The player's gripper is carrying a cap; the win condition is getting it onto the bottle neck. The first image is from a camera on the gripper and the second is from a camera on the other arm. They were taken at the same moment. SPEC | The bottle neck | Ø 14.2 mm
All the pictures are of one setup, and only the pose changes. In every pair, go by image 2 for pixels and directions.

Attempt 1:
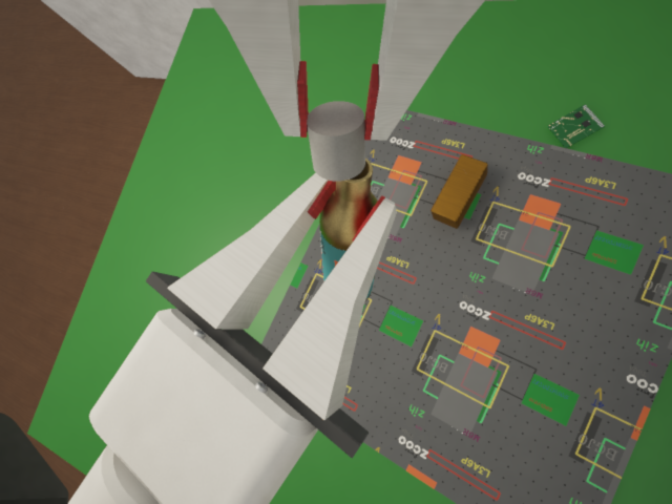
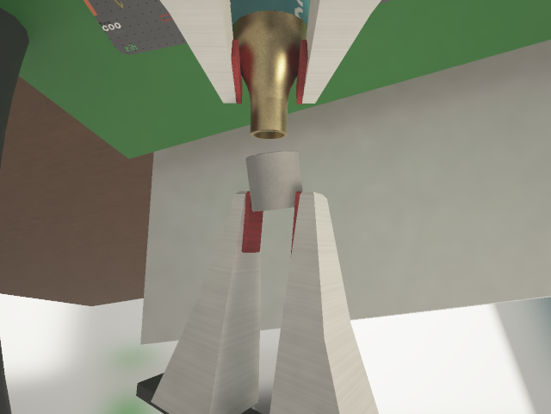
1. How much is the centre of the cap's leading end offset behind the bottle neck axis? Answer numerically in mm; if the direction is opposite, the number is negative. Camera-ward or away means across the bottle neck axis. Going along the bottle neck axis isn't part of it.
-8
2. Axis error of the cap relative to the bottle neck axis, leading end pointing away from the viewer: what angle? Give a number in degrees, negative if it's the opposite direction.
-3
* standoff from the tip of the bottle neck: 9 mm

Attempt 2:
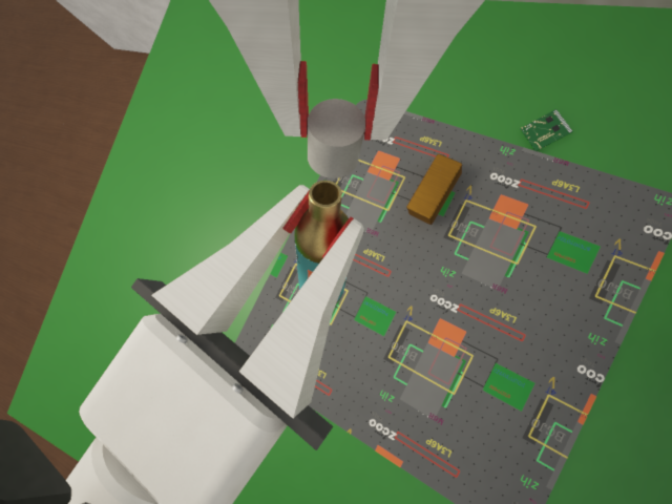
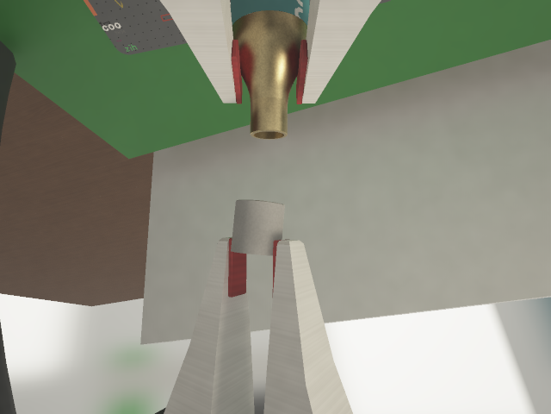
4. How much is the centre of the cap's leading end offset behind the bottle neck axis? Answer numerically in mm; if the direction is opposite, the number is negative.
0
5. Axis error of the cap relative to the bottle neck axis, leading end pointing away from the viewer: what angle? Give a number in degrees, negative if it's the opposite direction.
4
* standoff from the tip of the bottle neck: 26 mm

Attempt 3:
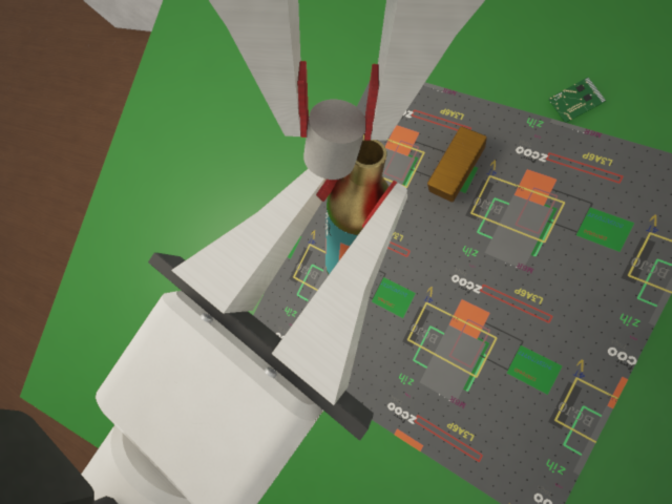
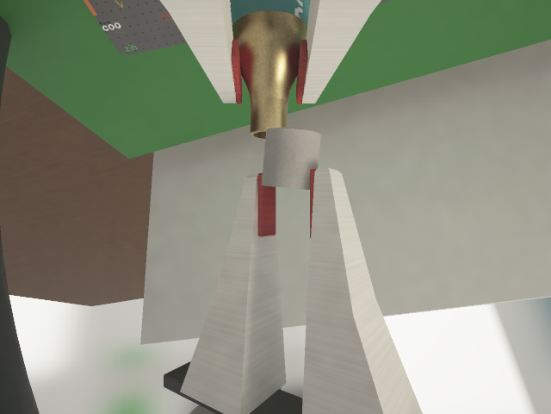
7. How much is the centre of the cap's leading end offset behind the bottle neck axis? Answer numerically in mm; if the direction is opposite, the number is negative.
-12
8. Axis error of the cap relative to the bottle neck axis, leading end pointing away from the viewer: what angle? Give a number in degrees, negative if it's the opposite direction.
-6
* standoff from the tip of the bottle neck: 2 mm

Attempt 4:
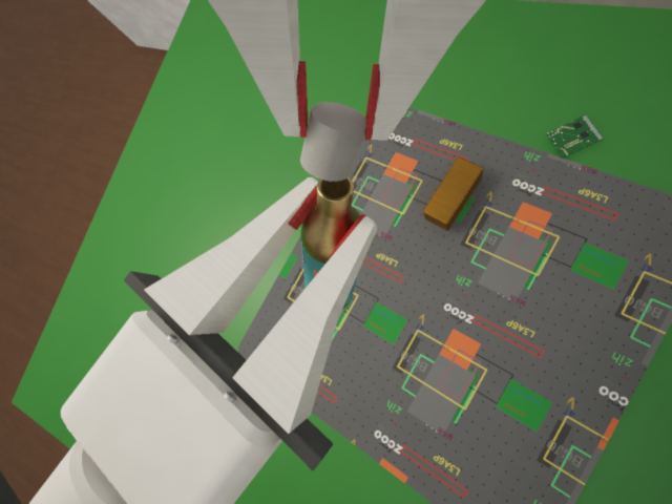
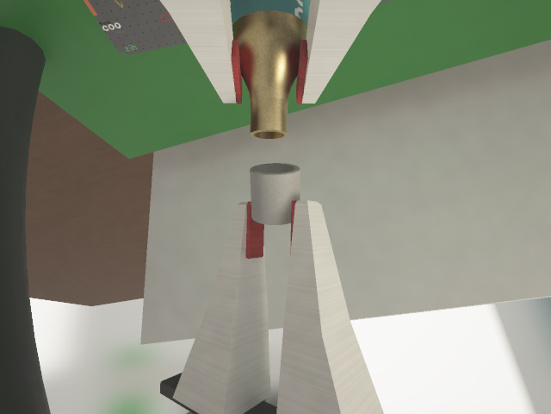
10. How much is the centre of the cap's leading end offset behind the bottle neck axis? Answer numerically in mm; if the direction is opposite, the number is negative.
-3
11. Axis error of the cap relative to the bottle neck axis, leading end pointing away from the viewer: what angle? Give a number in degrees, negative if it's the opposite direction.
-21
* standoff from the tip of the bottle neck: 13 mm

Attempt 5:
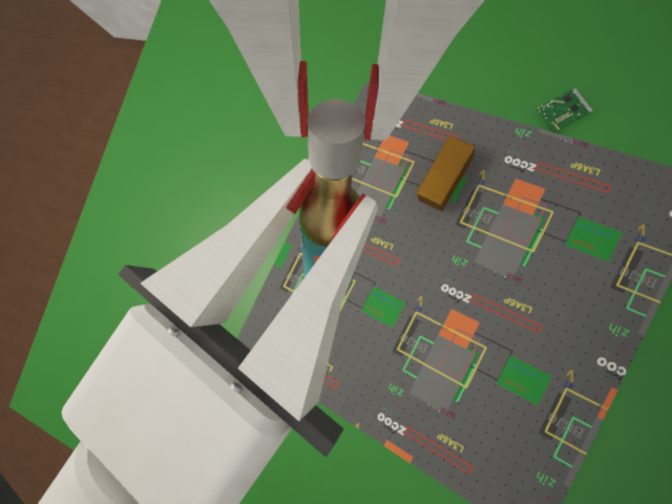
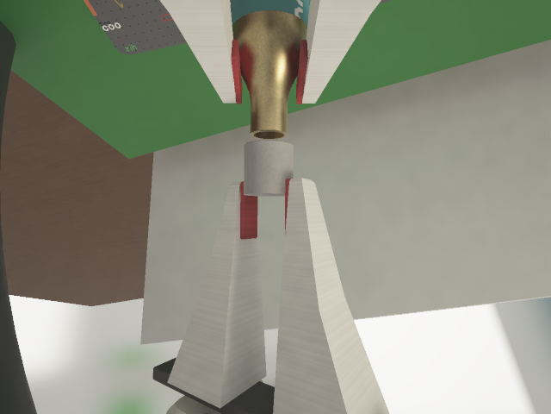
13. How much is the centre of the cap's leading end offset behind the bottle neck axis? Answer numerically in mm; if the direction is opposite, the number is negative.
0
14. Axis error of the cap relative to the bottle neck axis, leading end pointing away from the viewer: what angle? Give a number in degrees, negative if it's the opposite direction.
0
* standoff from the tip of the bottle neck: 4 mm
